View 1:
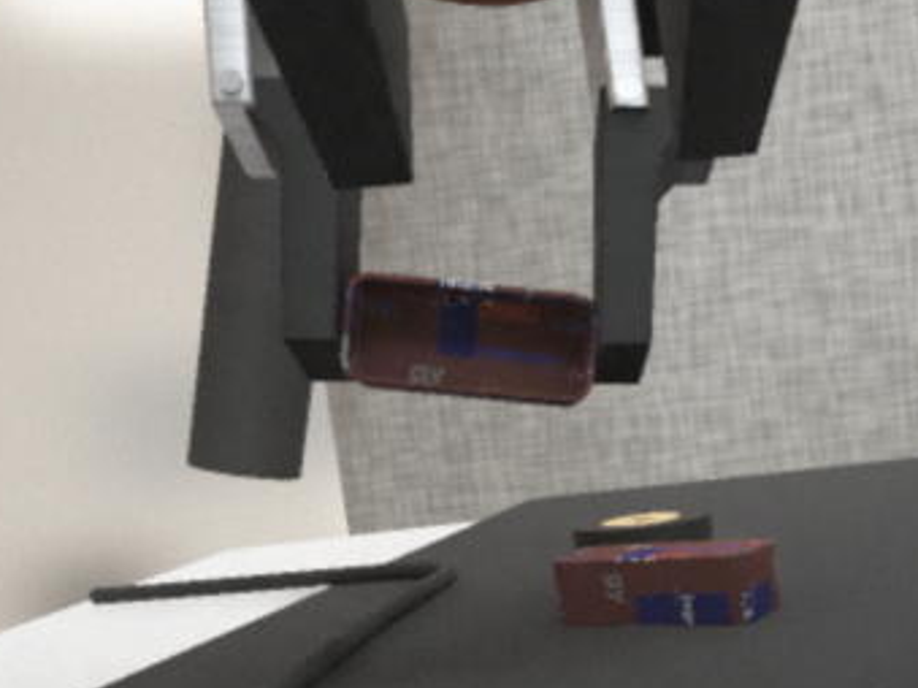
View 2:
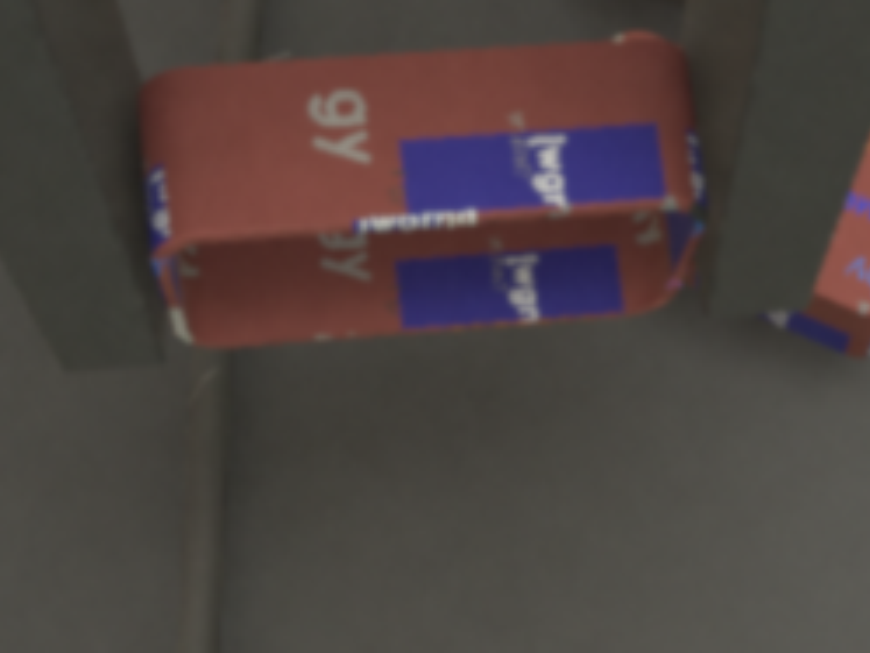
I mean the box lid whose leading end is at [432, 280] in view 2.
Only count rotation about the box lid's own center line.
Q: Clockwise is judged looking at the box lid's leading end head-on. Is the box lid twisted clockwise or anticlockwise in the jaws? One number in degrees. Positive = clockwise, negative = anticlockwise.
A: +5

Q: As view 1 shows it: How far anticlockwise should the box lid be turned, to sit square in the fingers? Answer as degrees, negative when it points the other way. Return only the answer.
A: +5

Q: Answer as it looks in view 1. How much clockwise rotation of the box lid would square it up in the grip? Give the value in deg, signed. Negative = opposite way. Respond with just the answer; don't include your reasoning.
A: -5
